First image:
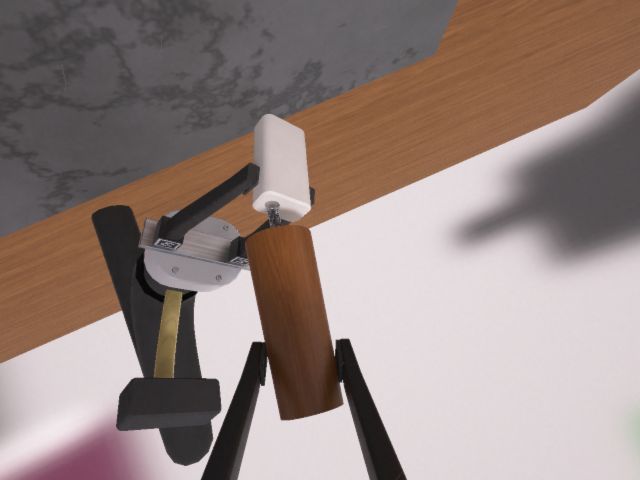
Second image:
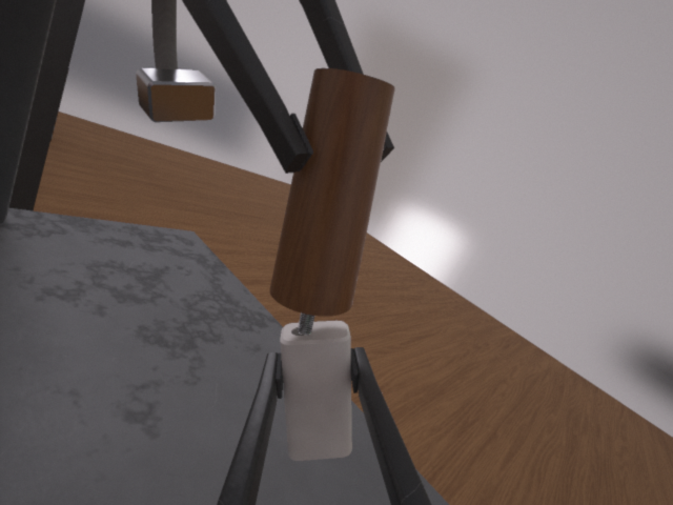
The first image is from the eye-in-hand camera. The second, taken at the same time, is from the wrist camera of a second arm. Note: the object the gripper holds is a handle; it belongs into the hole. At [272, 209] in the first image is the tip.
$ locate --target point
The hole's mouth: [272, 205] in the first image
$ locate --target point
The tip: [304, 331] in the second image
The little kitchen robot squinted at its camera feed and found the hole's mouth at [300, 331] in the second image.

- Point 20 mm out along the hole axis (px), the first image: [272, 239]
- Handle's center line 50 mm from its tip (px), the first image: [291, 306]
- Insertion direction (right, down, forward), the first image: [-0.08, -0.86, 0.50]
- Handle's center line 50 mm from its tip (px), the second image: [328, 212]
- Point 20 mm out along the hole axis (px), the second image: [298, 285]
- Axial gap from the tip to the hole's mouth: 1 mm
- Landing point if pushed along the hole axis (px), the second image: [304, 333]
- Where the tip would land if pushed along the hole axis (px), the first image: [272, 208]
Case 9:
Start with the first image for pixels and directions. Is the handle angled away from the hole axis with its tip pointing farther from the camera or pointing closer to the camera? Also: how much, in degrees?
Closer, 9 deg
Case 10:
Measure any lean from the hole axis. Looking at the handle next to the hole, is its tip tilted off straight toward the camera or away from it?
Its tip is tilted off toward the camera.
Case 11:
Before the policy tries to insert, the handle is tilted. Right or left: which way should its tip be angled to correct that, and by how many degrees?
Right, 9 degrees
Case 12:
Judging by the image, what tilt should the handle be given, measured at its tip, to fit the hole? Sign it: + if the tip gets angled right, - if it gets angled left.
9°
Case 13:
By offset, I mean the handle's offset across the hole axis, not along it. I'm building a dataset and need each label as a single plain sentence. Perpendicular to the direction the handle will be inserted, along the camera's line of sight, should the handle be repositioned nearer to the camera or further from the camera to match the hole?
It should be repositioned nearer to the camera.
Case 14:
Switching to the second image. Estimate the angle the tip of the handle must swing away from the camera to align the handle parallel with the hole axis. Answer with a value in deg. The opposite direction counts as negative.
-4
